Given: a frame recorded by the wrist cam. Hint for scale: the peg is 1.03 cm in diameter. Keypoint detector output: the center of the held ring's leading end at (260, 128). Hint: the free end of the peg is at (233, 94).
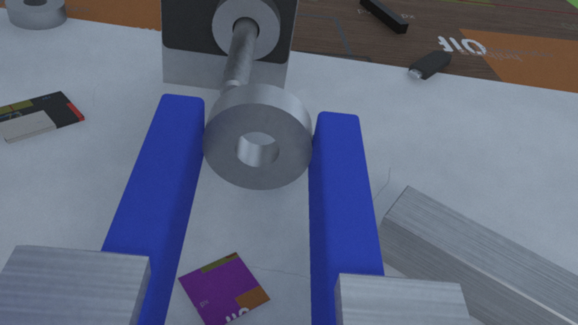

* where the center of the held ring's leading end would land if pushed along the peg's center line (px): (265, 71)
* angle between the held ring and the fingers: 2 degrees
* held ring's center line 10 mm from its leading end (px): (257, 149)
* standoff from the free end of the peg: 33.1 mm
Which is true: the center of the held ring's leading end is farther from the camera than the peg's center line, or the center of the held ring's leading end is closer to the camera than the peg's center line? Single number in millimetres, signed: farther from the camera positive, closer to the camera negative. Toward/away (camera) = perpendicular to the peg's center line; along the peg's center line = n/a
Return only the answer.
-11.3
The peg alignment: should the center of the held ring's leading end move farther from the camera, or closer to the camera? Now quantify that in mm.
farther, 11.3 mm
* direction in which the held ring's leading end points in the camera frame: [0.04, -0.64, 0.77]
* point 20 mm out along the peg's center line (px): (227, 127)
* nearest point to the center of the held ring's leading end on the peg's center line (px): (222, 152)
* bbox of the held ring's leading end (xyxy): [208, 82, 312, 167]
